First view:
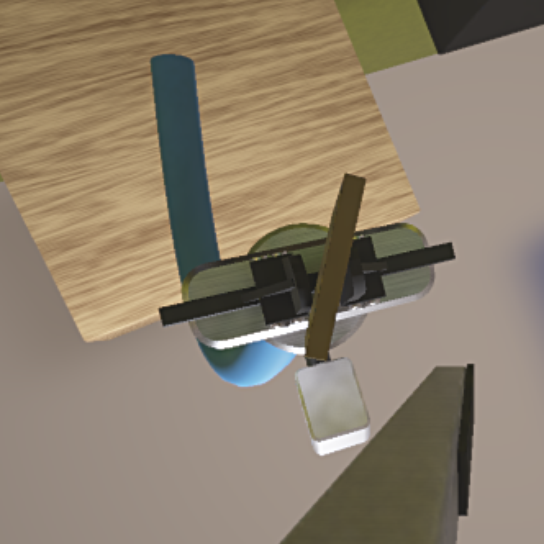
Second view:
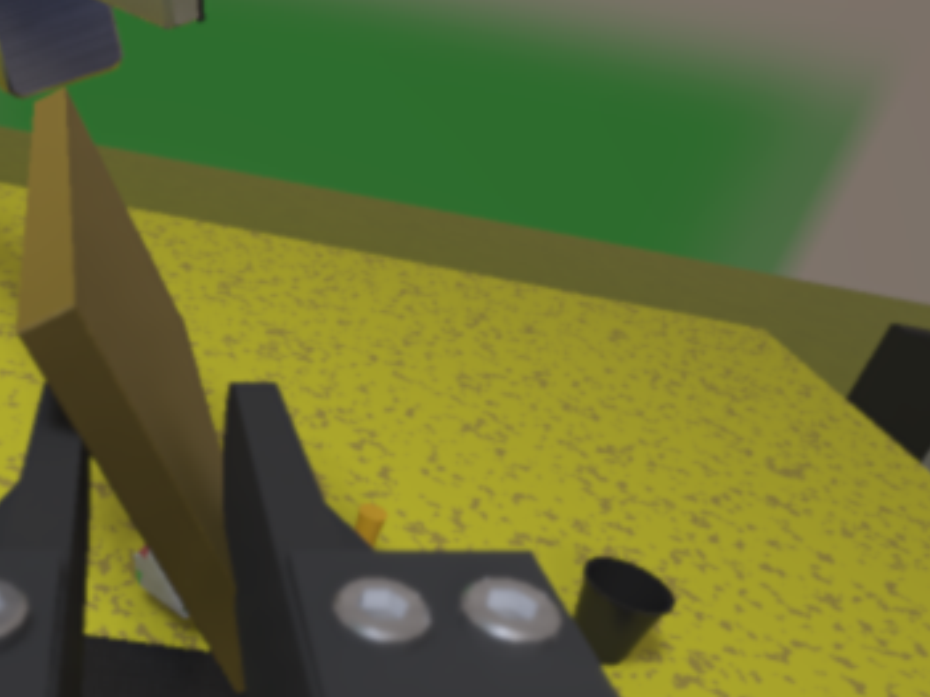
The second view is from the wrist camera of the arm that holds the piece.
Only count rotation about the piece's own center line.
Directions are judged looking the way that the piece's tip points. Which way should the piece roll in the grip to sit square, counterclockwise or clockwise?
clockwise
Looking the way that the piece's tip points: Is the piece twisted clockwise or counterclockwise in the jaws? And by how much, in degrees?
26 degrees counterclockwise
